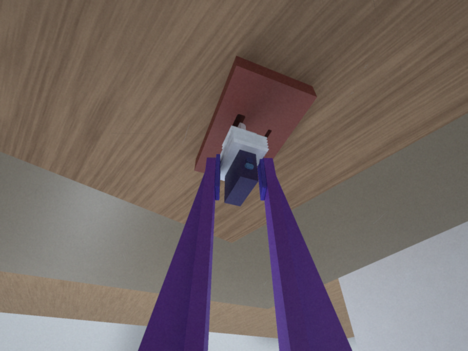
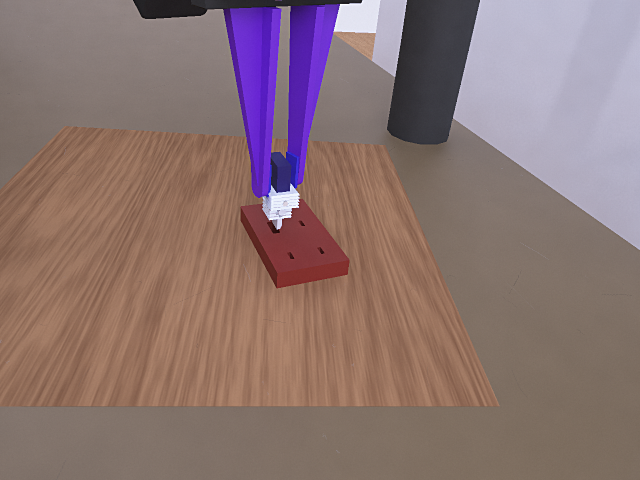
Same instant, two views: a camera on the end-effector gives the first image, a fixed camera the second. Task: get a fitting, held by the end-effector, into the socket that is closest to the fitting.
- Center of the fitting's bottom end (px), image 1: [238, 129]
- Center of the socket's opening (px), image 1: [237, 124]
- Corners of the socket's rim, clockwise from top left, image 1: [237, 113], [245, 116], [236, 134], [228, 132]
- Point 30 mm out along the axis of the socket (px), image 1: [237, 159]
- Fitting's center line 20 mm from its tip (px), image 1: [239, 151]
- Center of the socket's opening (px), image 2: [273, 227]
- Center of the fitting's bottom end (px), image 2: [276, 225]
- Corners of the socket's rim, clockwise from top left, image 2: [266, 222], [273, 221], [280, 232], [273, 233]
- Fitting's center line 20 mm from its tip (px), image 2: [277, 199]
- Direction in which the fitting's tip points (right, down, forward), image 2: [-0.09, 0.83, 0.54]
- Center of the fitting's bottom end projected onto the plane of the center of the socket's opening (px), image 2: [276, 228]
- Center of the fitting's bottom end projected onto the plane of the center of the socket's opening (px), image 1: [238, 126]
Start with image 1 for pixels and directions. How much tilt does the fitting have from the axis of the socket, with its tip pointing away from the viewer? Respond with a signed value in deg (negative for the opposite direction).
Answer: 0
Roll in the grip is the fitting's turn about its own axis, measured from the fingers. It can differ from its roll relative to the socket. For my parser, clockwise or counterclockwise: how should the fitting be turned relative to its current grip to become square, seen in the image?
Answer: counterclockwise
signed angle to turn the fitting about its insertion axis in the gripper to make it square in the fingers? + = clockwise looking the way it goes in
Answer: -20°
